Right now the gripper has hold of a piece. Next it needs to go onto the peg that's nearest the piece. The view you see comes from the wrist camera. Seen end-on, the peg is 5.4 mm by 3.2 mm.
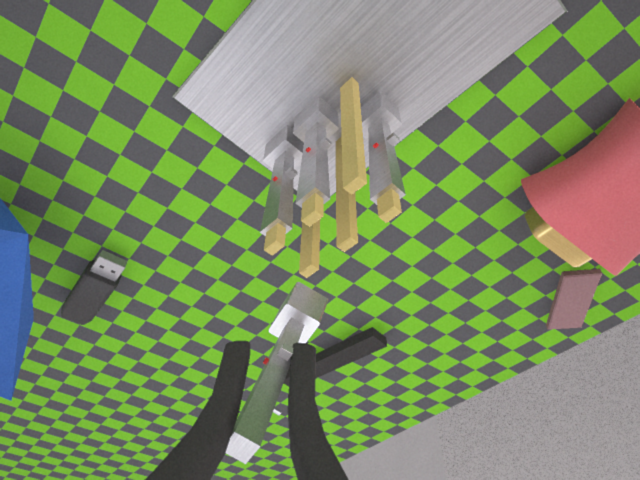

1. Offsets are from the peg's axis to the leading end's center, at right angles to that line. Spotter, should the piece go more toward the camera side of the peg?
No
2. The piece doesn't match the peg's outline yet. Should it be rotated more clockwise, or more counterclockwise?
It should be rotated more clockwise.
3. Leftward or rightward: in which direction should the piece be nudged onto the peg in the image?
Rightward
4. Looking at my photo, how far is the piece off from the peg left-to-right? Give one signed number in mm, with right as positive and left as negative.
-1.0 mm
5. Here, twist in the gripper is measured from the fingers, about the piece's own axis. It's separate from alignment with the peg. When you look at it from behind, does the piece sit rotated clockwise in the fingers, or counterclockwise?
clockwise
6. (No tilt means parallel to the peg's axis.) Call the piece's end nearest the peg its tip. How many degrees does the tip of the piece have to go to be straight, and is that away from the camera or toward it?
11°, toward the camera
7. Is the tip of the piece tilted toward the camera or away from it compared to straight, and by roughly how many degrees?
Away from the camera, 11°
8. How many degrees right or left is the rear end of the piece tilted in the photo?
14° left.
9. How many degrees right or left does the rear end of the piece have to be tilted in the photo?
14° right.
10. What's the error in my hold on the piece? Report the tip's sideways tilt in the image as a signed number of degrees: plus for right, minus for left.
14°
